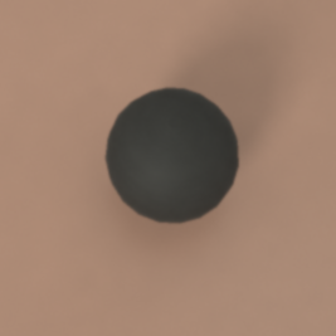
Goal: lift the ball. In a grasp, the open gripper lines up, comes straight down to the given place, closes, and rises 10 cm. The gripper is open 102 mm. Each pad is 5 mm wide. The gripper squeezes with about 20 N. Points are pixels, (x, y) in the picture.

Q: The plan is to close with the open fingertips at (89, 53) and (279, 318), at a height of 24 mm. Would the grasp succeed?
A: Yes.
